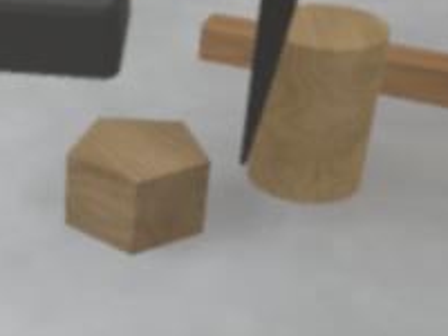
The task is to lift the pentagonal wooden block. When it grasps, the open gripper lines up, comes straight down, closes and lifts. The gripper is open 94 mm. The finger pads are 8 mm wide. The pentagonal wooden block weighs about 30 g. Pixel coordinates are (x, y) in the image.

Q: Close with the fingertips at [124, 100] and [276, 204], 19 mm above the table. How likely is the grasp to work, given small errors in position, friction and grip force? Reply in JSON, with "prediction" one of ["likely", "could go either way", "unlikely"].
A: {"prediction": "unlikely"}
